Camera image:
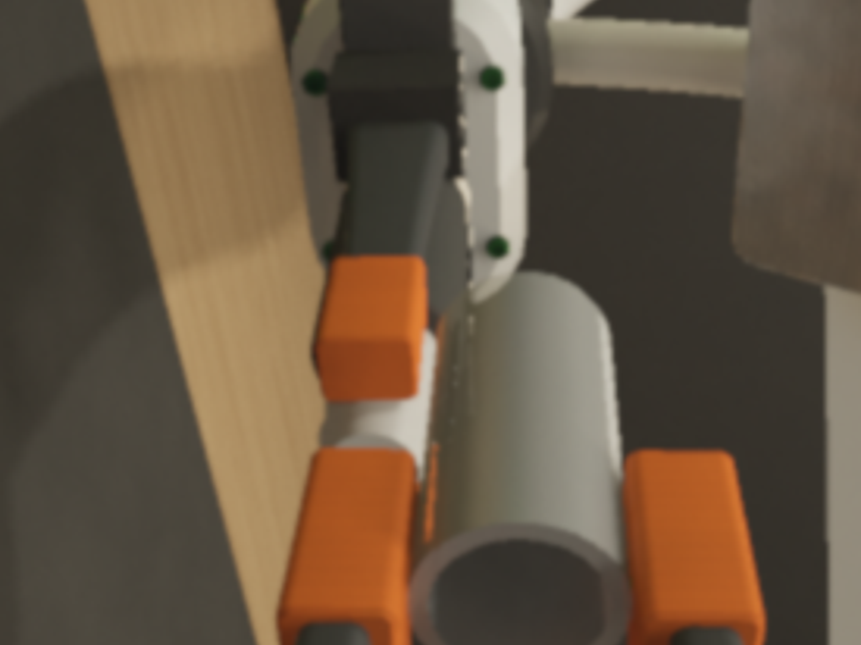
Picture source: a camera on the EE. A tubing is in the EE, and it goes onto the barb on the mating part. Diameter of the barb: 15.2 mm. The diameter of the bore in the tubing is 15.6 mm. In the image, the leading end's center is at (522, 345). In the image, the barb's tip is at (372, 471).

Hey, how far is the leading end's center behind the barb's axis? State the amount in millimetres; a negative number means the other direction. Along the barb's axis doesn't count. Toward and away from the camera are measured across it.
-25.9
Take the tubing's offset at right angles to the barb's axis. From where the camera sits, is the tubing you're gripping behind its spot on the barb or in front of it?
In front
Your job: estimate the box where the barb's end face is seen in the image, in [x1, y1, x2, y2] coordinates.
[325, 433, 419, 507]
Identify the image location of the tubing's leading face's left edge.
(436, 339)
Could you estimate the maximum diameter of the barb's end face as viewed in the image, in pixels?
94 px
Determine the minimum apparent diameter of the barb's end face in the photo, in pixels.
73 px
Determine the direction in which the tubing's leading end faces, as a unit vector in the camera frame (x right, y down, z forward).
[0.01, -0.57, 0.82]
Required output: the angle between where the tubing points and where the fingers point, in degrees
0°
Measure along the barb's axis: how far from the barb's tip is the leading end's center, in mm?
9.0 mm
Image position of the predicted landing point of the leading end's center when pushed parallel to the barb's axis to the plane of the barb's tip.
(520, 304)
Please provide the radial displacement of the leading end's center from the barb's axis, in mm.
30.9 mm
